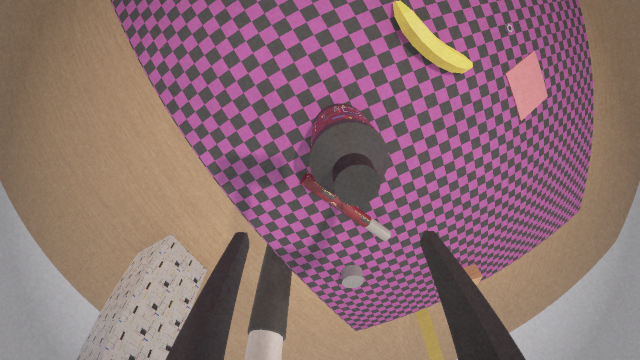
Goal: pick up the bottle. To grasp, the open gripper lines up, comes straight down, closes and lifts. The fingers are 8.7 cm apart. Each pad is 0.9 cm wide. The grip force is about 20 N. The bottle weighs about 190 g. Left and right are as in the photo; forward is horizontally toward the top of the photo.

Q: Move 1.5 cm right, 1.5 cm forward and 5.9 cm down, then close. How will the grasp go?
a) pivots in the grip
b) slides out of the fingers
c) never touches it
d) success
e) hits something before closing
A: d
